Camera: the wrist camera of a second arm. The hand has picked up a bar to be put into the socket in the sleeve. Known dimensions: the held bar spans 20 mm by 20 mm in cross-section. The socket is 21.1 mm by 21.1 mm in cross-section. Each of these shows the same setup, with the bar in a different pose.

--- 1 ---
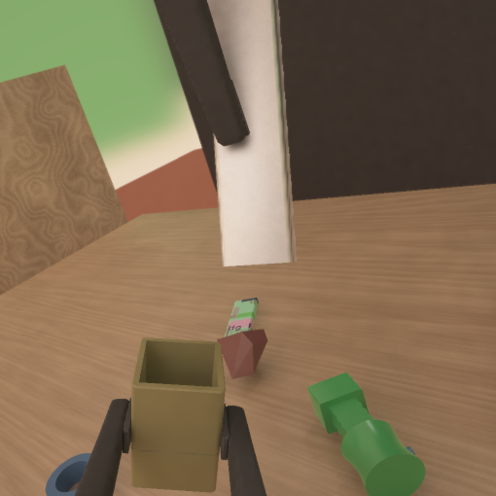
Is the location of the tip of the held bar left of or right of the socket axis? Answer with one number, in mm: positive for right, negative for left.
21.1
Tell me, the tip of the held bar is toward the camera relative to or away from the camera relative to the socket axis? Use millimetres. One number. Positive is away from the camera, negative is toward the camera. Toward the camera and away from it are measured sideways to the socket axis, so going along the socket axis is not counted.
19.1

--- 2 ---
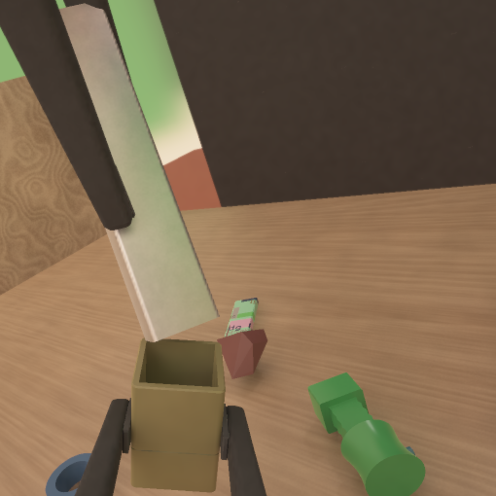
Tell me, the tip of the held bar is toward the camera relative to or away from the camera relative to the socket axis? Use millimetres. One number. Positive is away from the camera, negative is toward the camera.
5.5

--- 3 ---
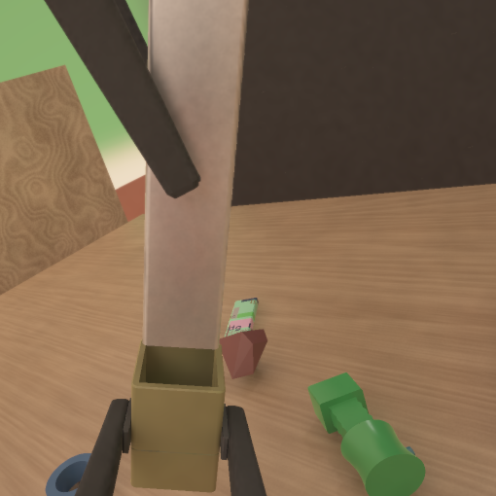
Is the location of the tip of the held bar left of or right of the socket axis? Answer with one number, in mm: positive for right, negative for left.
0.0
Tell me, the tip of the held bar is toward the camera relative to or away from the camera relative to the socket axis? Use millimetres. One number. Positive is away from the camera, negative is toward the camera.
0.0

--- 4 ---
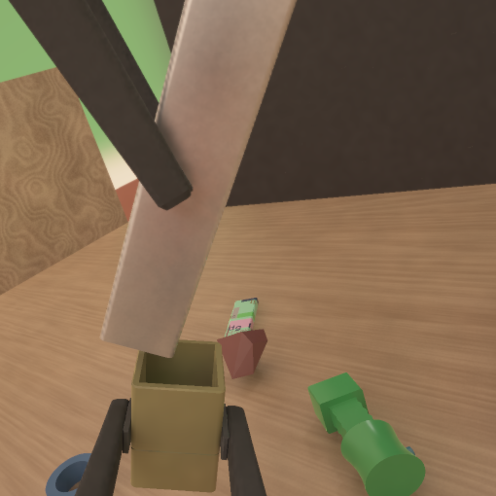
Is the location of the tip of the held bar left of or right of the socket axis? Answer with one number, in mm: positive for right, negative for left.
-11.3
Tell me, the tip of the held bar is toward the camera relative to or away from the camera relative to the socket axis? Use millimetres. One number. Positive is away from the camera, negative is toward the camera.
0.2

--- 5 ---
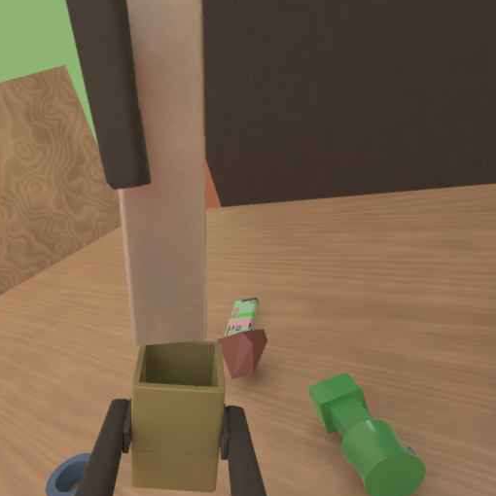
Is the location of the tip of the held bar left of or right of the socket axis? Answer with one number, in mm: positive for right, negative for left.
-3.9
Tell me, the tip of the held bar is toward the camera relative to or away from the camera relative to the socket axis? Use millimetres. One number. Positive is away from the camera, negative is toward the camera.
3.2

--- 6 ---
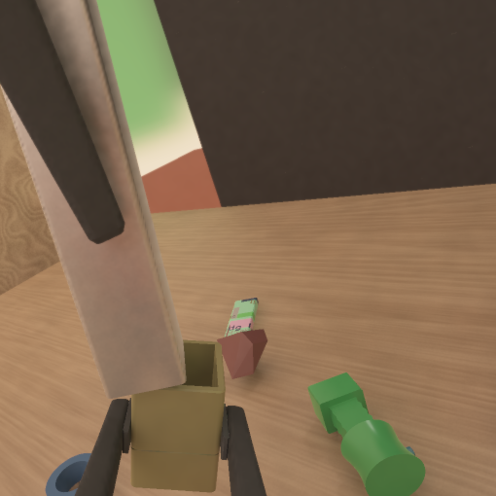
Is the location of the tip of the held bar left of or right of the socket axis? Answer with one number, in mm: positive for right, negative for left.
-8.8
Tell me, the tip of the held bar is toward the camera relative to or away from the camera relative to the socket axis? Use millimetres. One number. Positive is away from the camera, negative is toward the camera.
-11.1
